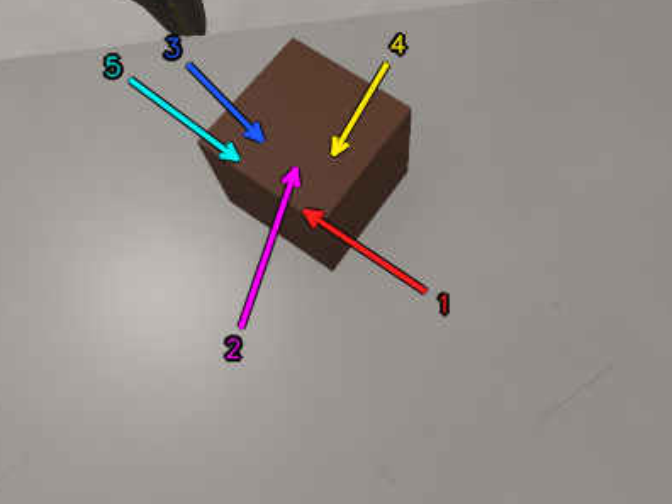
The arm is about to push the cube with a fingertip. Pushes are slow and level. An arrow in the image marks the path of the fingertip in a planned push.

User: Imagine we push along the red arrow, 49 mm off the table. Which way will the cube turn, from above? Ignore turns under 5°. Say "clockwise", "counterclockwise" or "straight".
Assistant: clockwise

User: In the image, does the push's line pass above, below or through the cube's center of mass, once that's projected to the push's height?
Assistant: Below it

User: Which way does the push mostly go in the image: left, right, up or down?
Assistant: left
